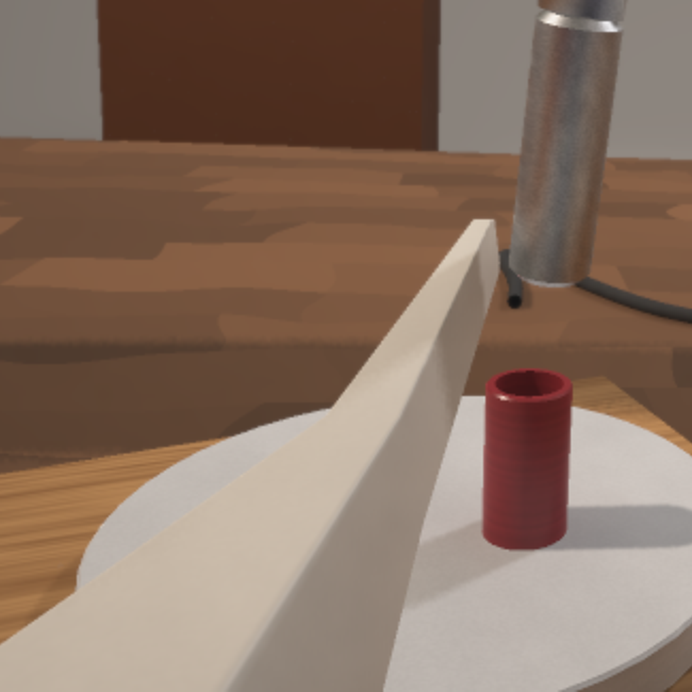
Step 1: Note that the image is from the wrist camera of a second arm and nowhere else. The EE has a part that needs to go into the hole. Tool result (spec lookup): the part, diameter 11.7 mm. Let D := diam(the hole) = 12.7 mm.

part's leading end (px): (548, 273)
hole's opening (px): (529, 383)
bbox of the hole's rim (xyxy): [494, 370, 563, 396]
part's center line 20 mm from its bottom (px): (565, 140)
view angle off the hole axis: 68 deg
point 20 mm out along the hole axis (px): (533, 280)
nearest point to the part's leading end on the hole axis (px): (535, 211)
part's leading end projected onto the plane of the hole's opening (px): (541, 486)
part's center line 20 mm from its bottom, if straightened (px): (553, 135)
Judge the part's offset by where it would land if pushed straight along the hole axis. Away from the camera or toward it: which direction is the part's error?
Toward the camera.
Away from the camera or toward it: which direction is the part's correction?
Away from the camera.
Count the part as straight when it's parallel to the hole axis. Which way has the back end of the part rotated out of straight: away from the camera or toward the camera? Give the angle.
Toward the camera, 7°
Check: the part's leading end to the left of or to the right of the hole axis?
right
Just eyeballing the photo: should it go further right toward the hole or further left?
It should go further left.
